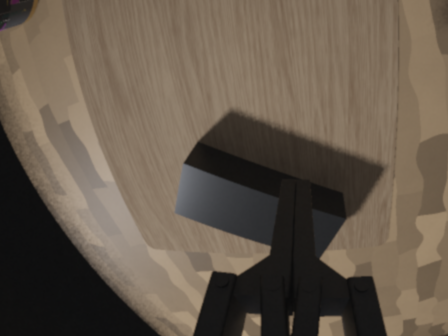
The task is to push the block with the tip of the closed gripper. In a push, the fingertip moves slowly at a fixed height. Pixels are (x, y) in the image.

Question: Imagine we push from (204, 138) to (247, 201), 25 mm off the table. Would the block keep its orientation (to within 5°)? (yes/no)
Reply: no
